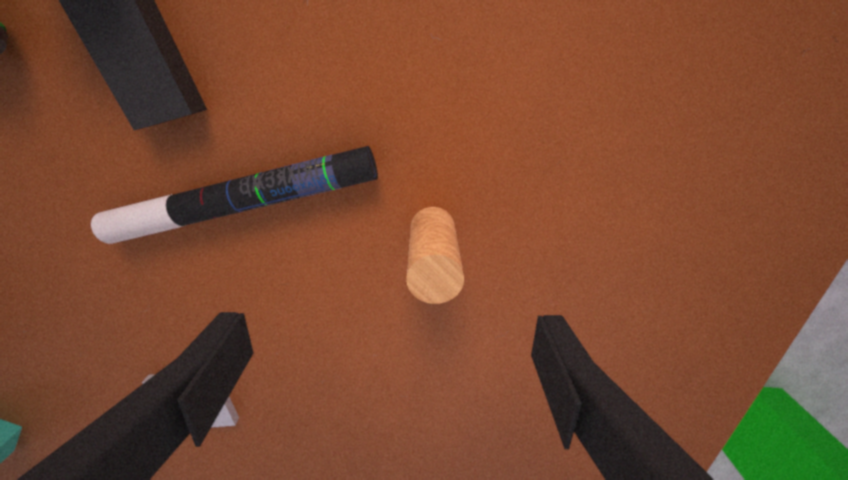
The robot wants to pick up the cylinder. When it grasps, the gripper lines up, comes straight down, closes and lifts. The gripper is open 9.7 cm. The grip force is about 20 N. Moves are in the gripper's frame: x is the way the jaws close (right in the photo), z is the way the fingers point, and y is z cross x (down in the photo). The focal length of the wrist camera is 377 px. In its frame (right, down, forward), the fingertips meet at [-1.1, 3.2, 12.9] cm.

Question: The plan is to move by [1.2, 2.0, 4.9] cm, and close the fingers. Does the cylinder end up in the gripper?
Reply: No.

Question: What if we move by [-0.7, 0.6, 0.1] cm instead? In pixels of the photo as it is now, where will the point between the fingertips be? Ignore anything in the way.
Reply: [372, 344]

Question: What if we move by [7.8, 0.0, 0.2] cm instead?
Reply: [617, 331]

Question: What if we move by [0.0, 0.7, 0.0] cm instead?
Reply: [392, 349]

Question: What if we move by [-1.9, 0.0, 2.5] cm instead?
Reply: [349, 292]

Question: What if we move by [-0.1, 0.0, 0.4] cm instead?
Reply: [390, 327]

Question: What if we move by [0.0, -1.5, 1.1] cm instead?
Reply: [393, 280]

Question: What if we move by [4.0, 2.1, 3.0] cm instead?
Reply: [489, 327]
